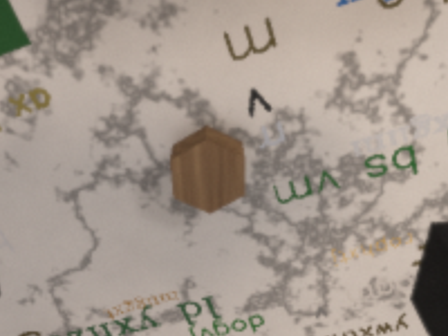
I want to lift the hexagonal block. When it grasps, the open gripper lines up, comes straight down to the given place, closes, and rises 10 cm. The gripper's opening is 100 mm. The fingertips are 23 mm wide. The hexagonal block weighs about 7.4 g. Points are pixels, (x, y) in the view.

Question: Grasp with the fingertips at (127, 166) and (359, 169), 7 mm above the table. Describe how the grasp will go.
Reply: It's held firmly, and lifts cleanly.
